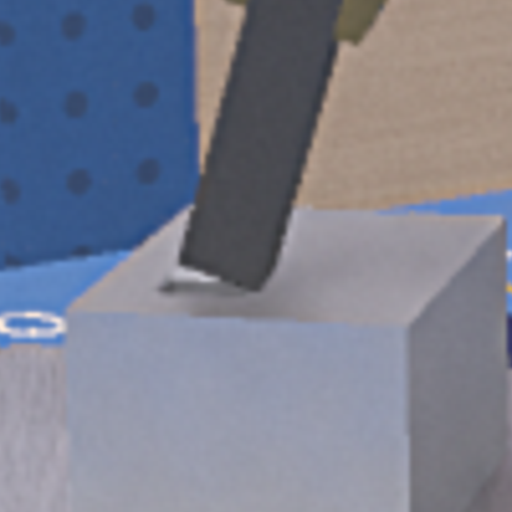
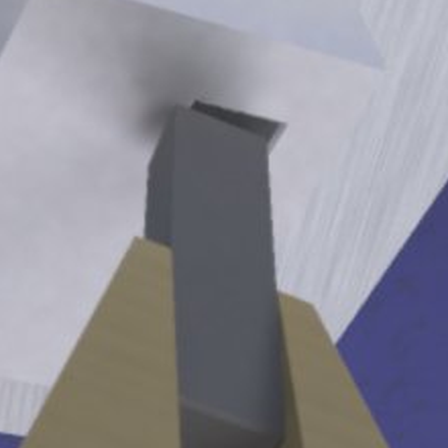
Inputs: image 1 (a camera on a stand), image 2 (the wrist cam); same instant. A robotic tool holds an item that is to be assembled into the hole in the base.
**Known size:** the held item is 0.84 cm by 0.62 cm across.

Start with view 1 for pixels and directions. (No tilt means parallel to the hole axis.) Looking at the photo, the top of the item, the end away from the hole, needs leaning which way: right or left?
left
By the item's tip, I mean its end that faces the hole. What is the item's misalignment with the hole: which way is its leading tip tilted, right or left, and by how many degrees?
Left, 15 degrees
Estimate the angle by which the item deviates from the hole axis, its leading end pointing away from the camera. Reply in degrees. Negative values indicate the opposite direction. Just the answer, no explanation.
15
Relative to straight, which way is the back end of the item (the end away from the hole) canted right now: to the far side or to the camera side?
Camera side
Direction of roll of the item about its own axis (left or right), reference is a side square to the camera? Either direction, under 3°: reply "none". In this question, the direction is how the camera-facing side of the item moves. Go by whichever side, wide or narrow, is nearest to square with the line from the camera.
left
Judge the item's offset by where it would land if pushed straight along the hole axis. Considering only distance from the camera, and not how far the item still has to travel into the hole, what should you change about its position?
Move it farther from the camera
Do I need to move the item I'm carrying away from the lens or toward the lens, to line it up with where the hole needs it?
I need to move it away from the lens.
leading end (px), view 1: (226, 267)
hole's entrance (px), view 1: (206, 285)
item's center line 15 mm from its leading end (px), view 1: (264, 130)
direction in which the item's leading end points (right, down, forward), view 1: [-0.22, 0.83, 0.52]
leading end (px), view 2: (207, 150)
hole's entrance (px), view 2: (222, 142)
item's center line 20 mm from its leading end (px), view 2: (207, 253)
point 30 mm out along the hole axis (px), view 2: (308, 390)
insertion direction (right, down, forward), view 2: [-0.22, -0.70, 0.68]
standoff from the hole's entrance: 2 mm
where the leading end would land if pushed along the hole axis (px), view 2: (202, 136)
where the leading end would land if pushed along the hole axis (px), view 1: (226, 286)
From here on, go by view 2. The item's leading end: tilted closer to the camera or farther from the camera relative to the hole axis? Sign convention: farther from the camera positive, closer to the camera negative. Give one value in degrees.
20
